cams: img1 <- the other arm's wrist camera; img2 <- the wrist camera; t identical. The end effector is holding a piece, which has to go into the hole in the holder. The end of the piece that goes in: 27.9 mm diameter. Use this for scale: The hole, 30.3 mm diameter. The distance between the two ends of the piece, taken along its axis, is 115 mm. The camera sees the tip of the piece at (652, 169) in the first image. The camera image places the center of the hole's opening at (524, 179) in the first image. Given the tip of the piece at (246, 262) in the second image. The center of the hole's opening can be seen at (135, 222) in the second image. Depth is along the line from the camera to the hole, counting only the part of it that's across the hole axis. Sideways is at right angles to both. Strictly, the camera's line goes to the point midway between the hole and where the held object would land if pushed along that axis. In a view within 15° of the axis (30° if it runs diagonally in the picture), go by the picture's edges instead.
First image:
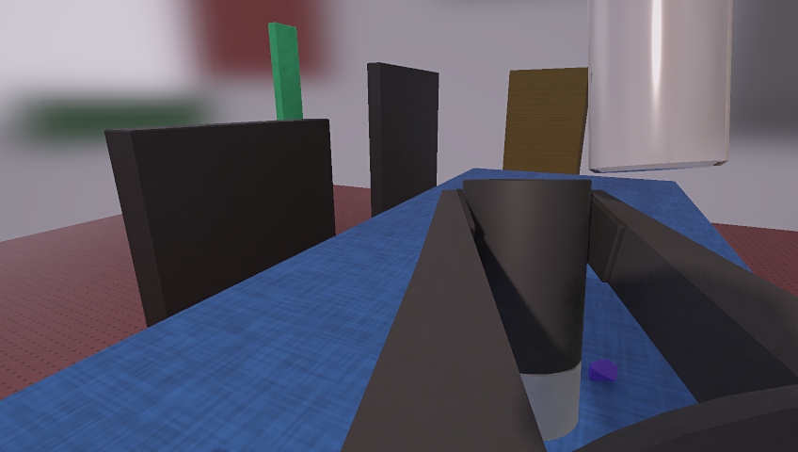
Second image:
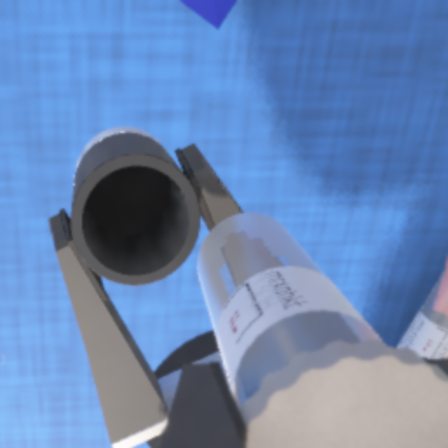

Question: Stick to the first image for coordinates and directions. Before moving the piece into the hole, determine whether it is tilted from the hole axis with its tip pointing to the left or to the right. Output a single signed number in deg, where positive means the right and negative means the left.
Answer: 3.2
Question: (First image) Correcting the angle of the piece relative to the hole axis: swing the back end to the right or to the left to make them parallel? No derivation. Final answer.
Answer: right
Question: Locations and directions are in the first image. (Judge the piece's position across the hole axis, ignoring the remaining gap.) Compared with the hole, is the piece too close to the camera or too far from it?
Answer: Too close
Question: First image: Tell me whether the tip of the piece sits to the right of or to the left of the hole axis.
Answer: right
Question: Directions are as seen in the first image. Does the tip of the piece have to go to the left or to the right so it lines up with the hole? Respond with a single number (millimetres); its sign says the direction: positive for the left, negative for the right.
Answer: 31.0
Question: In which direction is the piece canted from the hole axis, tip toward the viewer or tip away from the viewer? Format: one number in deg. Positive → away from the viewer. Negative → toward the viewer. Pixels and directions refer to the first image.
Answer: -0.4
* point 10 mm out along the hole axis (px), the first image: (525, 145)
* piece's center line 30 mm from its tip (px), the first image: (654, 40)
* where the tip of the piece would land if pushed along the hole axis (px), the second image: (244, 259)
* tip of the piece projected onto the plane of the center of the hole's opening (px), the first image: (652, 179)
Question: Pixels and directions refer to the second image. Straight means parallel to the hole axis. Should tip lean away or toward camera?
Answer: toward
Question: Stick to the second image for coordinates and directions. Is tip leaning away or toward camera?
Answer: away
